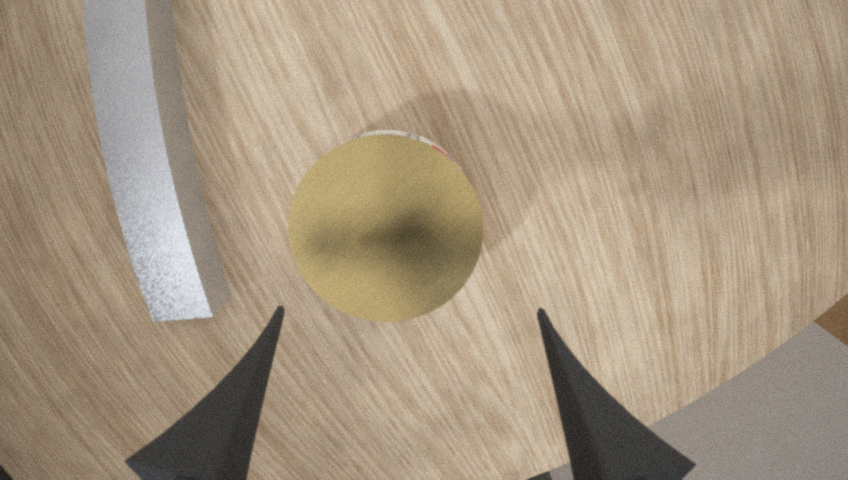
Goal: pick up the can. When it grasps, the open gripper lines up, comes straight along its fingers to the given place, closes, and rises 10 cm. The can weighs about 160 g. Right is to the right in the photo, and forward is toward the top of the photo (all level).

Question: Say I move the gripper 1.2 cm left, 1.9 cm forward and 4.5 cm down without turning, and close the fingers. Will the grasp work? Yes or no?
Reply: Yes

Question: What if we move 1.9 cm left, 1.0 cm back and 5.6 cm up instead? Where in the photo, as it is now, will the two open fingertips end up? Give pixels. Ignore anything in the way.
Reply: [186, 420] and [517, 435]

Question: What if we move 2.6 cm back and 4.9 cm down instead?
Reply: [316, 308] and [507, 310]
